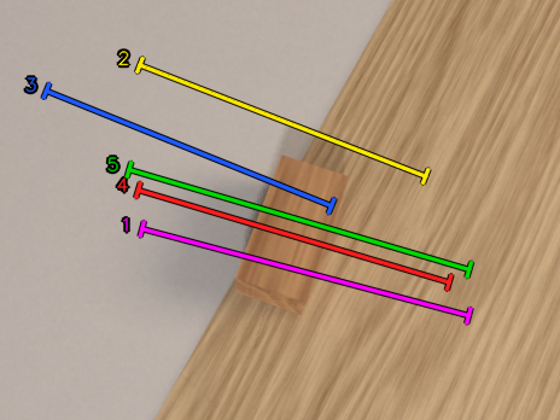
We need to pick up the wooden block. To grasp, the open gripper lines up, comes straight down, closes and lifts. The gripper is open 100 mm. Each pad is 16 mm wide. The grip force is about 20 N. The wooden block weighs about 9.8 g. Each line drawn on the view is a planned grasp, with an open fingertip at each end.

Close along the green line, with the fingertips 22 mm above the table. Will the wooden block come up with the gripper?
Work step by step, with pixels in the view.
Open fingertips: [129, 169] and [469, 269]
Way in: clear.
Between the pads: nothing. They close 3 mm short of it.
Answer: No
